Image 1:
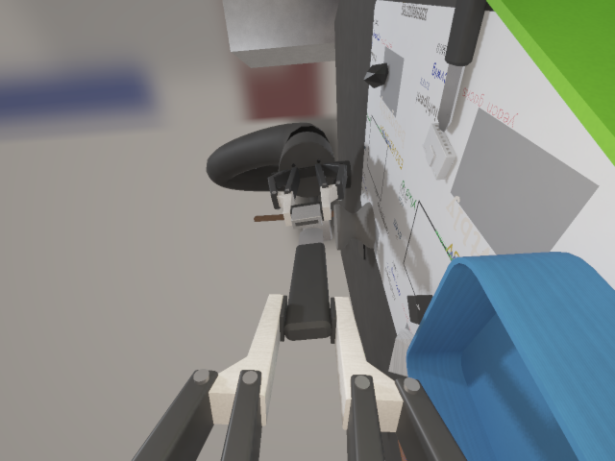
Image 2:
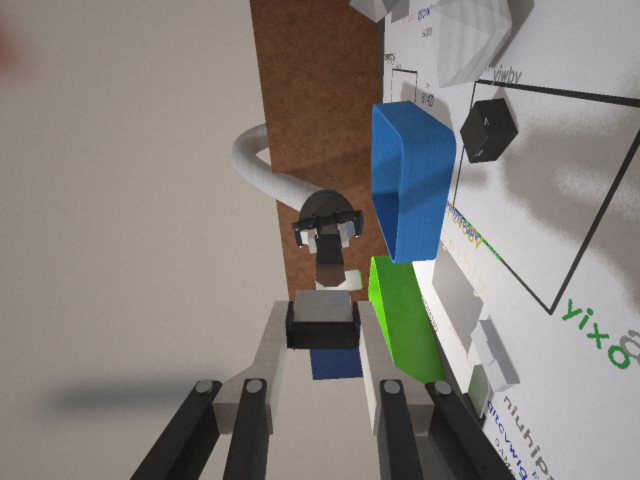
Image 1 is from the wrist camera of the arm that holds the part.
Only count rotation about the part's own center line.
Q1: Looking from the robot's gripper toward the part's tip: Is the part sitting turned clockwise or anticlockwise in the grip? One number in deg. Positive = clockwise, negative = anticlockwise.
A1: -9.5
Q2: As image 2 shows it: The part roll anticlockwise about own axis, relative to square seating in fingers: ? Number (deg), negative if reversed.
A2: -9.5
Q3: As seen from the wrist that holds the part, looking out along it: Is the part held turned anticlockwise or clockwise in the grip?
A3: anticlockwise
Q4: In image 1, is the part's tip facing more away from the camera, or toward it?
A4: away
